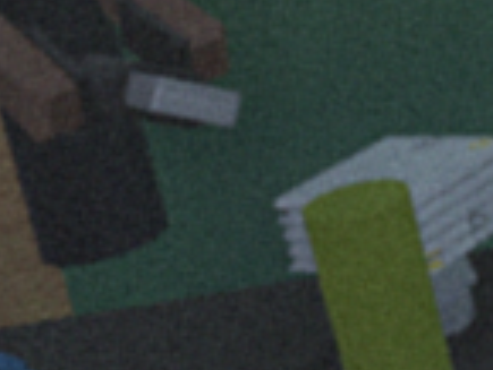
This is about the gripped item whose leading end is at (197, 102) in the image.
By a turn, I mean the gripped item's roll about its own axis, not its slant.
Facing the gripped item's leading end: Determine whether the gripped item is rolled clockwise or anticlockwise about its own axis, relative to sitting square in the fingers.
Clockwise

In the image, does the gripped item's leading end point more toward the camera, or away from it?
Toward

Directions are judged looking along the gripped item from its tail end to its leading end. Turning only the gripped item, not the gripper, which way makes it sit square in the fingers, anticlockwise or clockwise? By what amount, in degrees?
29° clockwise
